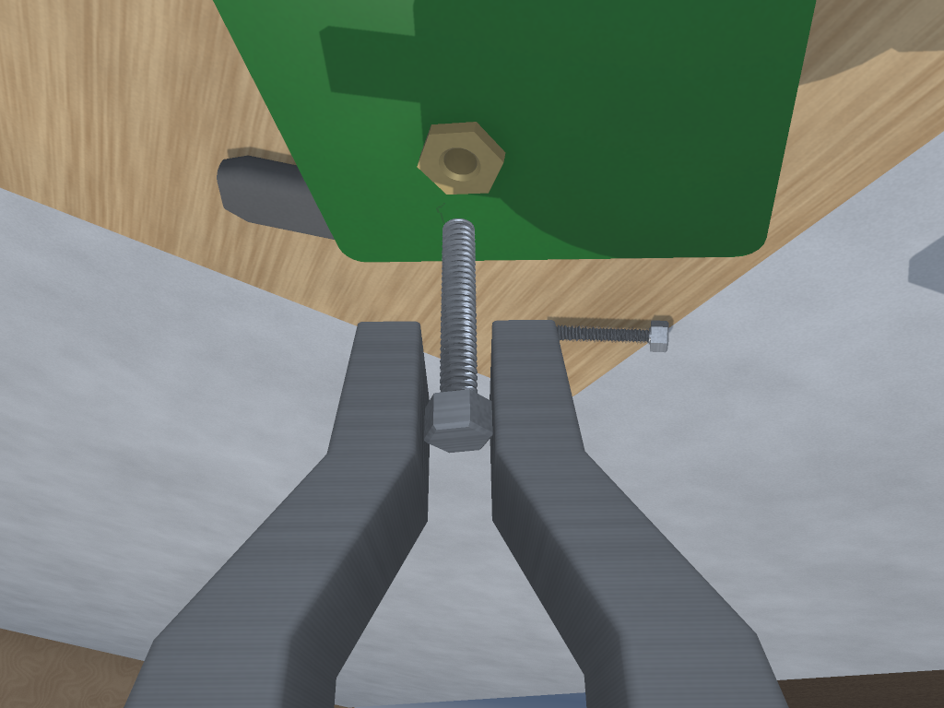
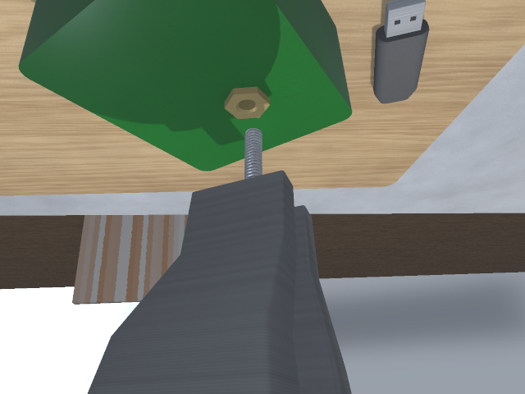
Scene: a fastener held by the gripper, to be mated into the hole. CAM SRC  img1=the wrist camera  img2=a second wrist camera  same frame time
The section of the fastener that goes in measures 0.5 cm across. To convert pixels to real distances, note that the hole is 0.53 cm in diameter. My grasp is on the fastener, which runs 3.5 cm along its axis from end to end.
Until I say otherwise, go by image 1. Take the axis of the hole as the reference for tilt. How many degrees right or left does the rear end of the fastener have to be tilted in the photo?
9° left.
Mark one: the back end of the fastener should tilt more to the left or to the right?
left
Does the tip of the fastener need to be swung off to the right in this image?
Yes.
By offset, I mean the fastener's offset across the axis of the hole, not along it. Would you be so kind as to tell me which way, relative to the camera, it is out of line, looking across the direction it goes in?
Away from the camera
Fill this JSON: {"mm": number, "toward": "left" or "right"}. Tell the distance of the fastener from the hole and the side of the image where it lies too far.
{"mm": 2.1, "toward": "right"}
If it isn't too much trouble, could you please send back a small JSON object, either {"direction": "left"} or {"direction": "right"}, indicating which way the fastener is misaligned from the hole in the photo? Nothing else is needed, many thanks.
{"direction": "right"}
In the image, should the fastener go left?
Yes
